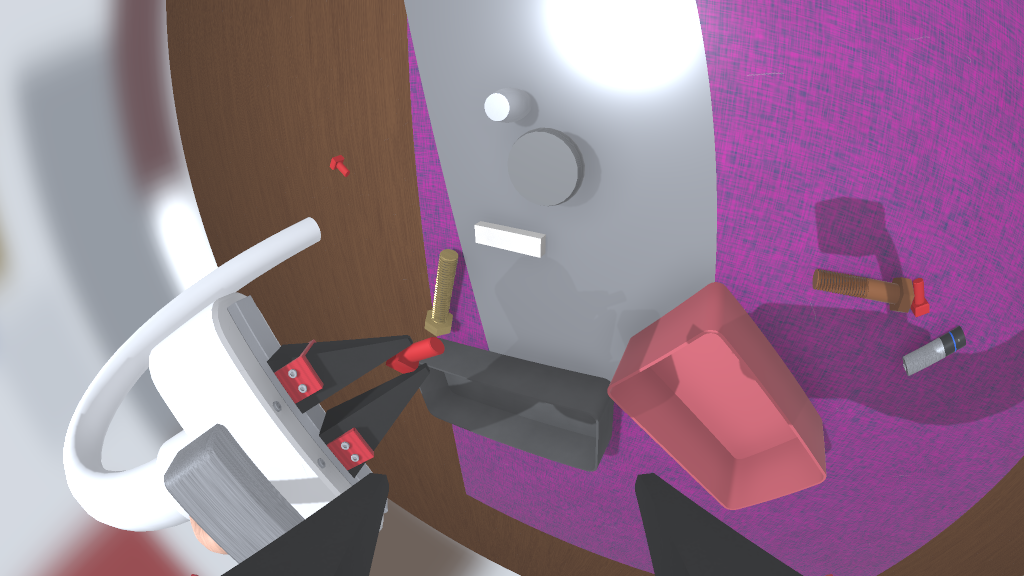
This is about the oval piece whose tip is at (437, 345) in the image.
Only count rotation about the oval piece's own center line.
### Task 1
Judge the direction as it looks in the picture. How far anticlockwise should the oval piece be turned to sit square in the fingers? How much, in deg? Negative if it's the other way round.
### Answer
-32
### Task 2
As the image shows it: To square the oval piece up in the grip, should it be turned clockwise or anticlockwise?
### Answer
Clockwise
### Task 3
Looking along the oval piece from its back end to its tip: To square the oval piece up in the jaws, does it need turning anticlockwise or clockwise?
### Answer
Anticlockwise
